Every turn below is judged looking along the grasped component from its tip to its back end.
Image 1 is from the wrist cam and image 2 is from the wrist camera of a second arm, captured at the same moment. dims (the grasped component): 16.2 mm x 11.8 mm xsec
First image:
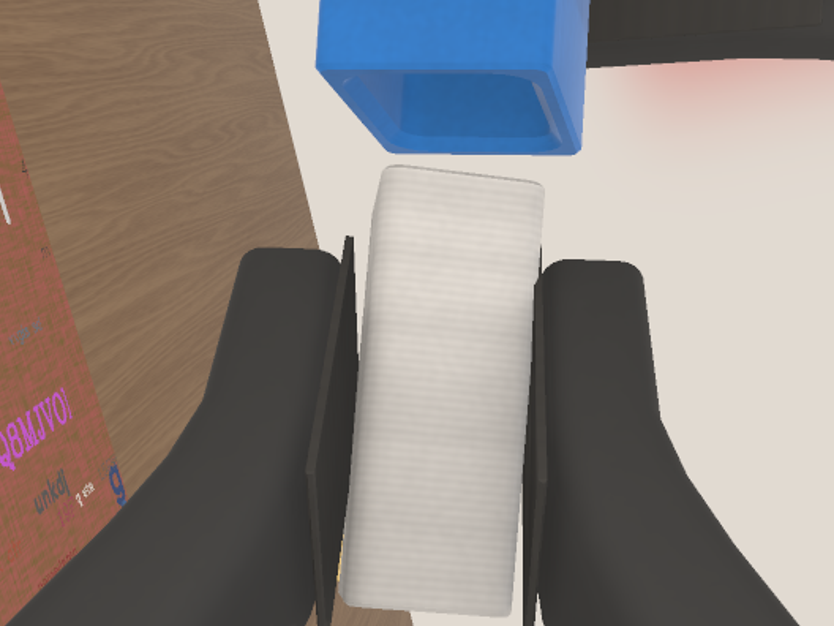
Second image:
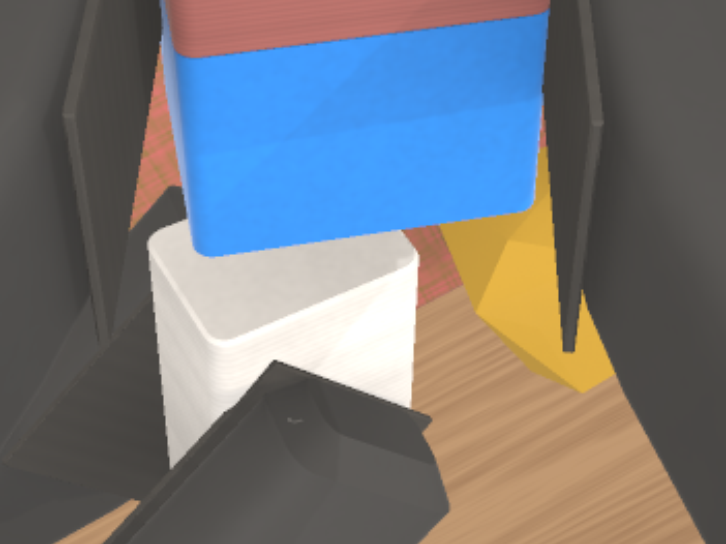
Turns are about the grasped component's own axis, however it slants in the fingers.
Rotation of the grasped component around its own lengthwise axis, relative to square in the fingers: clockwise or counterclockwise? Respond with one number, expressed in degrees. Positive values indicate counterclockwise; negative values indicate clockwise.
7

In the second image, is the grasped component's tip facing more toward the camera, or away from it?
toward

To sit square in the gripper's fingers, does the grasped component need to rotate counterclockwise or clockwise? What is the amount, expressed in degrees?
clockwise, 7 degrees
